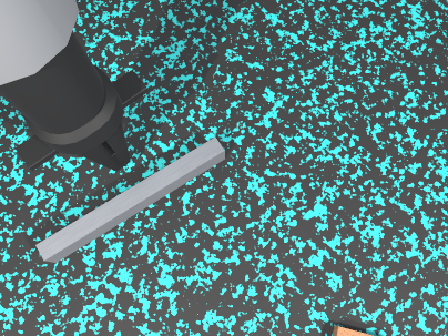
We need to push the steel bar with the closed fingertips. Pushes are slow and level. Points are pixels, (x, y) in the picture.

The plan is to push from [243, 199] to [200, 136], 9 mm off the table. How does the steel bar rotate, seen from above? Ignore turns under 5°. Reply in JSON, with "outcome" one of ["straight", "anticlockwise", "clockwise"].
{"outcome": "anticlockwise"}
